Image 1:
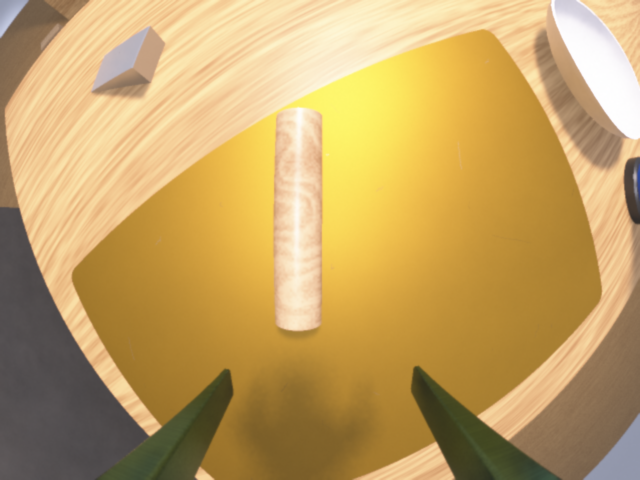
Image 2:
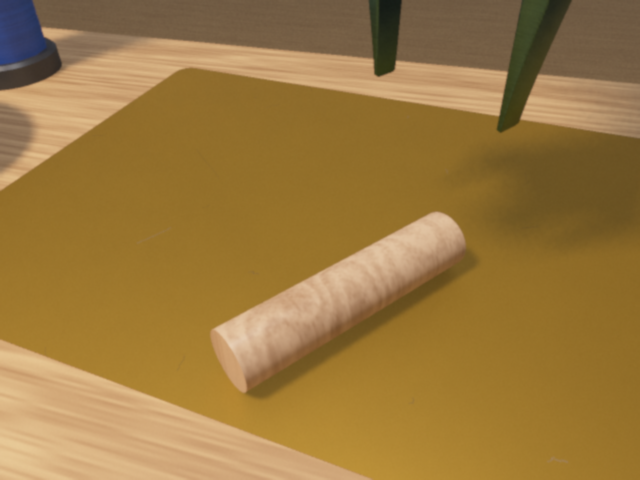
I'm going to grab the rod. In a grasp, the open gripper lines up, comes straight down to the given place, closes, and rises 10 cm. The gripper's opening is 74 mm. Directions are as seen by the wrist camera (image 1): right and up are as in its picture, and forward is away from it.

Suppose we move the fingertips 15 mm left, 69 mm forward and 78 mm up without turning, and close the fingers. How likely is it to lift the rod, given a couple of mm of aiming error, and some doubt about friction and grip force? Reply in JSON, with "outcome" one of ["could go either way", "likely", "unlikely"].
{"outcome": "likely"}

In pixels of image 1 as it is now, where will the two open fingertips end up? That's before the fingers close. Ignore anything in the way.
(239, 208) and (357, 206)

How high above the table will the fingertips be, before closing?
18 mm

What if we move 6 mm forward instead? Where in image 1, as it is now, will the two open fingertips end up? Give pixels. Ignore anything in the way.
(235, 375) and (408, 372)

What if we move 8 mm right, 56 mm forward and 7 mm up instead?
(271, 326) and (396, 323)
